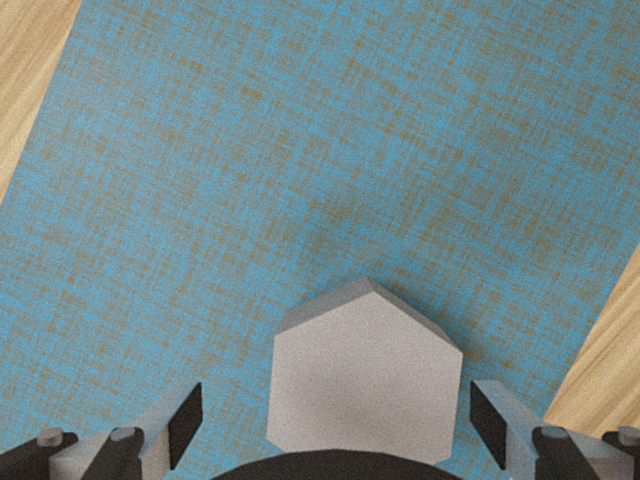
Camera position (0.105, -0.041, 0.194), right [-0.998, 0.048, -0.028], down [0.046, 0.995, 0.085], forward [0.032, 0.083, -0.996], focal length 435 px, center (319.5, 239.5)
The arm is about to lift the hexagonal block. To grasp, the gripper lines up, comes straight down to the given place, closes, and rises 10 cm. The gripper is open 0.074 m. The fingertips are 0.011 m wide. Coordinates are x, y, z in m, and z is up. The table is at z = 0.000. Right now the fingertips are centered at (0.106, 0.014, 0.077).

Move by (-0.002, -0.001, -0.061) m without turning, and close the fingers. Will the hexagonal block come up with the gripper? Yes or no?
No

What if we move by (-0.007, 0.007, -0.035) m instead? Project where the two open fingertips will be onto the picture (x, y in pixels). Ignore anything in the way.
(252, 374) and (458, 373)

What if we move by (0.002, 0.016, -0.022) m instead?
(220, 417) and (444, 417)
